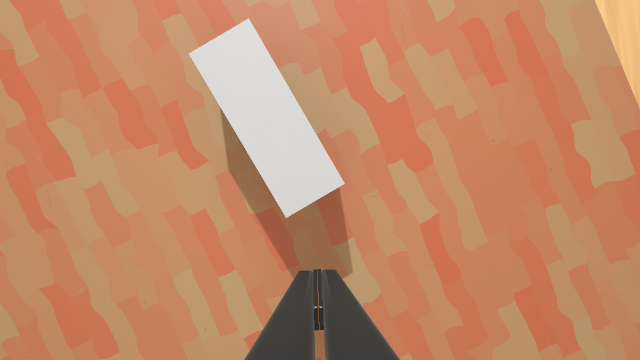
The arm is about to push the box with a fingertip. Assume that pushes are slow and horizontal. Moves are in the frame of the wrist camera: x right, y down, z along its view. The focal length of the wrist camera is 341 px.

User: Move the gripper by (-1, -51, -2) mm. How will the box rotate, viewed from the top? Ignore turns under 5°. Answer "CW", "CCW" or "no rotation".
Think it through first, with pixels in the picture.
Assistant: The push goes from (317, 278) to (316, 163).
In the picture, it goes mostly up.
The center of mass is at (273, 125).
The push's line passes right of the center of mass.
Pushing up, right of the center of mass, turns it counterclockwise.
Answer: CCW
